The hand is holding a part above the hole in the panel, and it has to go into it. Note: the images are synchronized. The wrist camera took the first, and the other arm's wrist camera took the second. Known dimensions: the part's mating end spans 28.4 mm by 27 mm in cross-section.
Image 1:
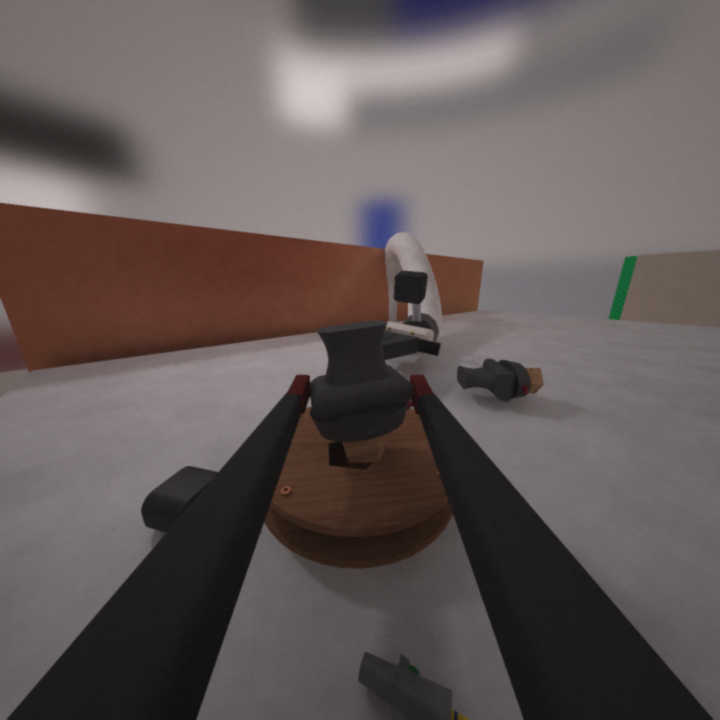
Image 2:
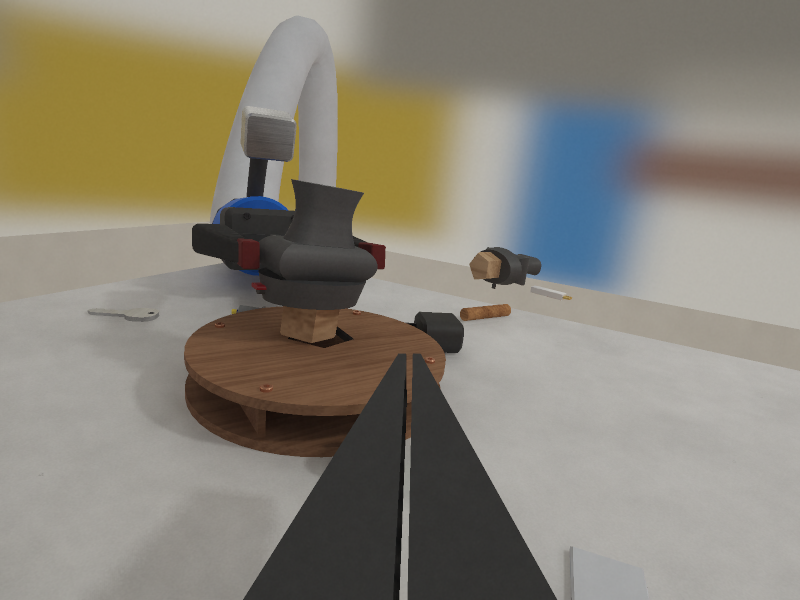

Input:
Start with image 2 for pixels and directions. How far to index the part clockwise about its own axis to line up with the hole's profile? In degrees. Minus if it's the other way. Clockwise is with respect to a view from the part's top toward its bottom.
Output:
5
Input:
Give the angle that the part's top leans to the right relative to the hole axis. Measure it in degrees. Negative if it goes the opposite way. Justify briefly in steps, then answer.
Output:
Bottom at (306, 333)
50 mm back along its center line: (320, 238)
If it were straight, that would be at (311, 238)
The difference has a component of 9.0 px to the right
At about 2.05 px/mm, that's 9.0 / 2.05 = 4.4 mm
Its top leans asin(4.4 / 50) = 5° that way, so its bottom points to the left
So: 5
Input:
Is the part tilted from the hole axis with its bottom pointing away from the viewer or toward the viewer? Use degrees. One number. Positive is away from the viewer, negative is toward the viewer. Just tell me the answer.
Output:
-2
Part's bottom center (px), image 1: (365, 449)
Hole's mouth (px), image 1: (352, 451)
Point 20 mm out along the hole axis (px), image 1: (352, 422)
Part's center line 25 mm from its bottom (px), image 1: (361, 412)
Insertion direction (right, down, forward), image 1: [0.00, 0.96, 0.28]
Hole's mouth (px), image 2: (320, 335)
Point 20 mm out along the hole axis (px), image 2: (322, 298)
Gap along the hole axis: 1.4 mm
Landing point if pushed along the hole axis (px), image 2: (306, 336)
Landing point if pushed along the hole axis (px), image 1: (365, 451)
